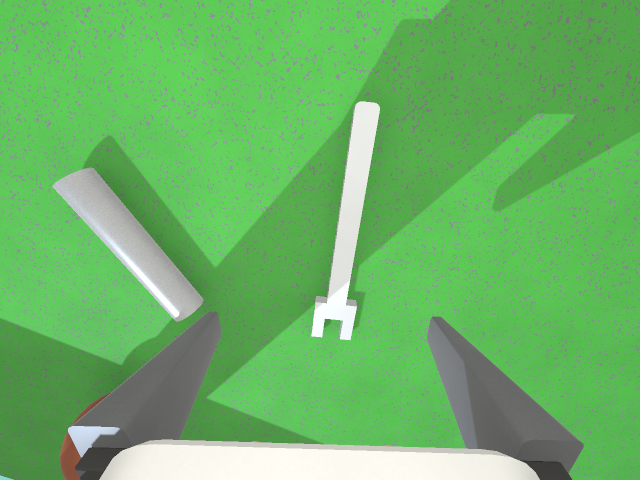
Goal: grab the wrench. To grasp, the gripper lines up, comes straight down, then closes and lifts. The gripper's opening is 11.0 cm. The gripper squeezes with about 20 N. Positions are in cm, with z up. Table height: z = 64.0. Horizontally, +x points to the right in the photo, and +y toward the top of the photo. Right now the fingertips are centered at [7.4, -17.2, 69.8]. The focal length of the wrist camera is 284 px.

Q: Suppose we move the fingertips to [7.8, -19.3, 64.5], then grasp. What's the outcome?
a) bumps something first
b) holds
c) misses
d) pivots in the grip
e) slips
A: b

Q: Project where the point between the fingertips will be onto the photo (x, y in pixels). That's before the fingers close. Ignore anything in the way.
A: [330, 300]

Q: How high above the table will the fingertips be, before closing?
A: 0.5 cm
